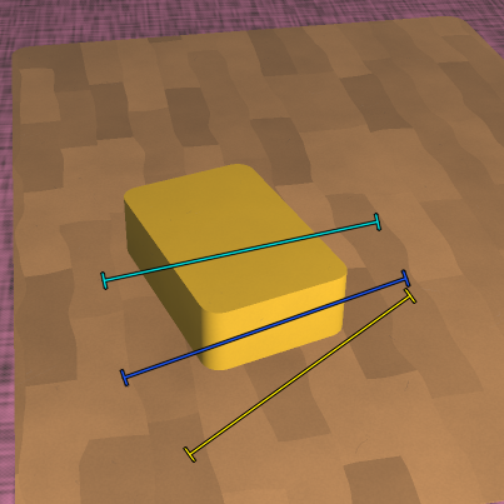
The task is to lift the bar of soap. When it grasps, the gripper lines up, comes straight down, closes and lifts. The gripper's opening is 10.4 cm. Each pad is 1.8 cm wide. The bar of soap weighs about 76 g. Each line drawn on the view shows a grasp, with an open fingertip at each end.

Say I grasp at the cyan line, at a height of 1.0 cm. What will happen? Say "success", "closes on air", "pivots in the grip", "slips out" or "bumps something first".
success
